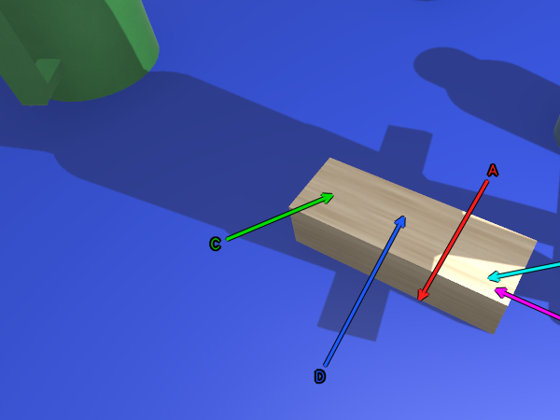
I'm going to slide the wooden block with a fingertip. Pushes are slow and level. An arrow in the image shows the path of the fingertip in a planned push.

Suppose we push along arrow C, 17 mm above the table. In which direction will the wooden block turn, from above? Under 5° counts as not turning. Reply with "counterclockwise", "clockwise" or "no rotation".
clockwise

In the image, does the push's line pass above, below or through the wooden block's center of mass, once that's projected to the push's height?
Above it

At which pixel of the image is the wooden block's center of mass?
(406, 240)

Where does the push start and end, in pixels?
From (227, 239) to (331, 195)
